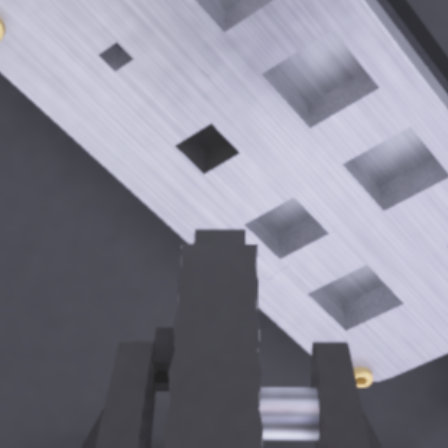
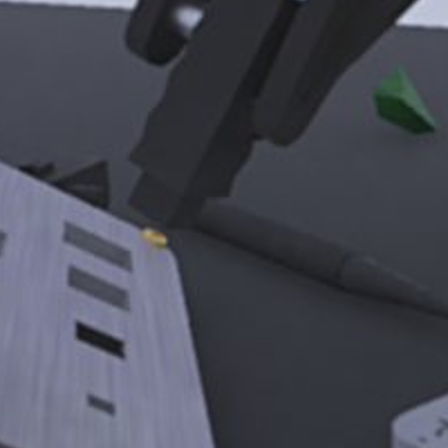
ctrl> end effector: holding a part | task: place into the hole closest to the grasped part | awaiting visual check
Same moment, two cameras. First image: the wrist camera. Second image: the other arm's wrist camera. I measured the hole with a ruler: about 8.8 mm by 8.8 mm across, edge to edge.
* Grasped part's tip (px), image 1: (220,247)

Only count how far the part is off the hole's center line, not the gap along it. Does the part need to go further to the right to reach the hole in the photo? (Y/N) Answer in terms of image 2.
Y

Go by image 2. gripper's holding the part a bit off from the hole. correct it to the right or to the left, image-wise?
to the right
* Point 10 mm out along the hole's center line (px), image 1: (205,185)
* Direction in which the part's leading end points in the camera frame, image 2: [-0.49, 0.85, 0.20]
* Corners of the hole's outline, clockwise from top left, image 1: (174,145), (211,123), (240,153), (203,174)

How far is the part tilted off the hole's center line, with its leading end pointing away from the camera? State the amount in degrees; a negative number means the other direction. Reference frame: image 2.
2

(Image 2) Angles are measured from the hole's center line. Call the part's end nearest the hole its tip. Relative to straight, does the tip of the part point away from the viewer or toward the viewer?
away
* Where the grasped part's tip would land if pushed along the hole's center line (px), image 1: (223,161)
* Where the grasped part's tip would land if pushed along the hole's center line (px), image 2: (96,329)

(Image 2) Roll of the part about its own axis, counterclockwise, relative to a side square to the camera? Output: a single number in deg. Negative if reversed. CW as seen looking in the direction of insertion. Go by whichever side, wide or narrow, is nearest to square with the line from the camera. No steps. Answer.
-28
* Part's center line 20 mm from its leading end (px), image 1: (217,346)
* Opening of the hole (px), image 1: (207,149)
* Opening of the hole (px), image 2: (100,340)

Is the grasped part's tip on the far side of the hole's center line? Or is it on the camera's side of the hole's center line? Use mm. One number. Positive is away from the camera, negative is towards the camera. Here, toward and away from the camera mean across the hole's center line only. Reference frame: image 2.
4

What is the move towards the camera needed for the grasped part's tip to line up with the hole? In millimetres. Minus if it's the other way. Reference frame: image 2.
4
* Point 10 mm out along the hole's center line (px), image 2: (128,288)
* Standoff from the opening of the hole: 22 mm
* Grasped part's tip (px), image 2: (158,217)
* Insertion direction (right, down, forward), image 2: [-0.51, 0.85, 0.15]

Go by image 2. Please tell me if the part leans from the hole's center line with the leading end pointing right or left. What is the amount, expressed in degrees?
2 deg right
